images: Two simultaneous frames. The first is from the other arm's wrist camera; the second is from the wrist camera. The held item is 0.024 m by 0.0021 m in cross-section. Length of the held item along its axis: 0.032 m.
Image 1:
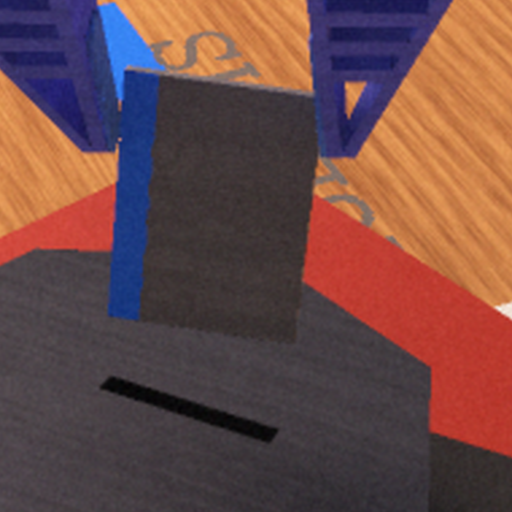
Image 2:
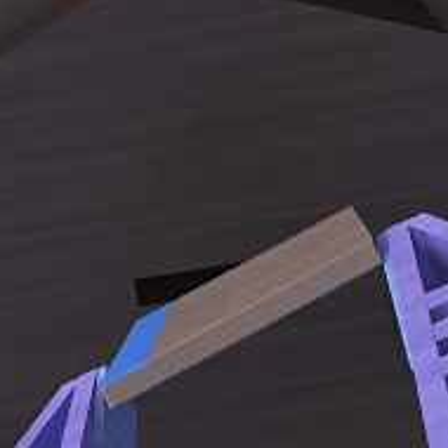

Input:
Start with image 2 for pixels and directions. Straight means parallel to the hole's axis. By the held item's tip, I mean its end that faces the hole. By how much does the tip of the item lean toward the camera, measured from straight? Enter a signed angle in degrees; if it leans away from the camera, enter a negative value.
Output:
-13°

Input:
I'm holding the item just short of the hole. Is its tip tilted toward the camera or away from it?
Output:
Away from the camera.

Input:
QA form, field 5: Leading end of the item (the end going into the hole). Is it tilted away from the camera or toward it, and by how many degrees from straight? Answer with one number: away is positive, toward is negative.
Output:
13°

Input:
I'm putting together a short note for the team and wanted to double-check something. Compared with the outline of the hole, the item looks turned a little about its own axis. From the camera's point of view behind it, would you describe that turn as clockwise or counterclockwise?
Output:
Counterclockwise

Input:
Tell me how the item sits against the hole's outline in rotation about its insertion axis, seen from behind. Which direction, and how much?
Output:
Counterclockwise, 18 degrees

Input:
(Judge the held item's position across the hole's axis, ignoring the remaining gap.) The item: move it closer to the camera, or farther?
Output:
Farther

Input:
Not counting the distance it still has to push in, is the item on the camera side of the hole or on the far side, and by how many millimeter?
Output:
On the camera side, 4.0 mm.

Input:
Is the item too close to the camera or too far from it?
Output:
Too close
